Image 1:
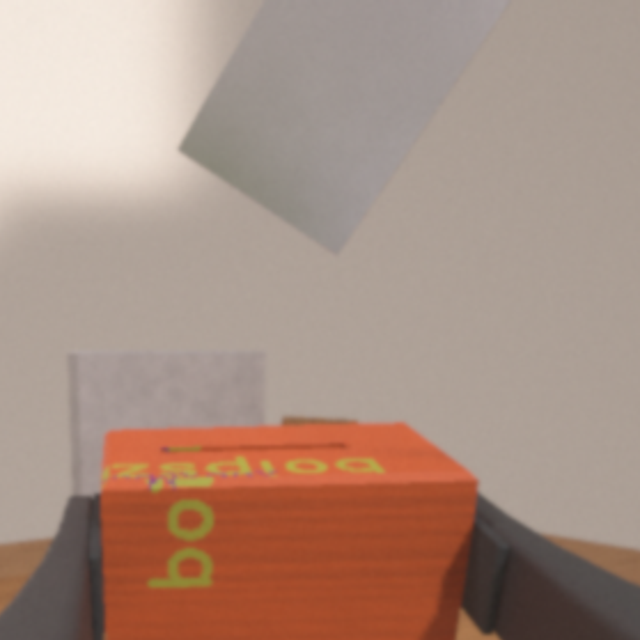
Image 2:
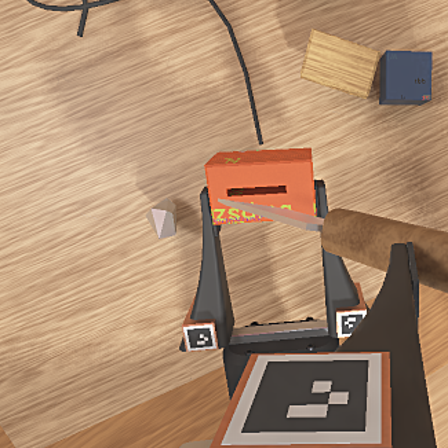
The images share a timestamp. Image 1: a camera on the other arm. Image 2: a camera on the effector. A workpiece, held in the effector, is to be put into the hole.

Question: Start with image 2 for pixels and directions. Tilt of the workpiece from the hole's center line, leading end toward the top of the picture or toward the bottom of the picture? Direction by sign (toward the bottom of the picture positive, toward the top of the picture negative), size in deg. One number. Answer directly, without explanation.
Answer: 3

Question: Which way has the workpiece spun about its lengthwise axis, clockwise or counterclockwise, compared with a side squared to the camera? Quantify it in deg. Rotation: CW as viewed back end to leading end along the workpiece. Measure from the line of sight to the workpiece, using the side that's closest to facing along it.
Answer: 7° counterclockwise

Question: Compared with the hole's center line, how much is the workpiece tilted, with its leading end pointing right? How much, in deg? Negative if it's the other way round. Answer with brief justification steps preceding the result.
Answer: Leading end at [248, 204]
50 mm back along its center line: [315, 223]
If it were straight, that would be at [232, 242]
The difference has a component of 82.1 px right
At about 2.94 px/mm, that's 82.1 / 2.94 = 27.9 mm
Its back end leans asin(27.9 / 50) = 34° that way, so its leading end points left
=> -34

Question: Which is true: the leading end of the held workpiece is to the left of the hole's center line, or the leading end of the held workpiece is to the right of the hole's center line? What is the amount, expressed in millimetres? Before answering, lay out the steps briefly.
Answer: Leading end at [248, 204], hole at [256, 191]
Gap along the axis ≈ 34.8 mm
Pushed straight in, it lands at [255, 186]
Its miss has a component of 1.0 px left
Scale that way ≈ 2.06 px/mm
Offset = 1.0 / 2.06 = 0.5 mm
=> 0.5 mm left

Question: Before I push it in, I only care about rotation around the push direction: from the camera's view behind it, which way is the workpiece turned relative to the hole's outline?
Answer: Clockwise

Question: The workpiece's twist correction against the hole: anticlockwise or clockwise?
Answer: The twist correction is anticlockwise.
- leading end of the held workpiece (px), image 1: [256, 202]
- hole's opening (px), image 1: [254, 446]
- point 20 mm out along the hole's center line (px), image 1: [258, 313]
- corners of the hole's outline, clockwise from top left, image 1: [160, 445], [344, 441], [350, 447], [161, 452]
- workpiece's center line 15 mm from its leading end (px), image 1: [320, 102]
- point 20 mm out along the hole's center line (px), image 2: [252, 201]
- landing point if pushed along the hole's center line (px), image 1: [249, 442]

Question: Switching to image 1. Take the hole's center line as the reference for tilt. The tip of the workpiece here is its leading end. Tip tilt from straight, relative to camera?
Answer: 9° toward the camera.
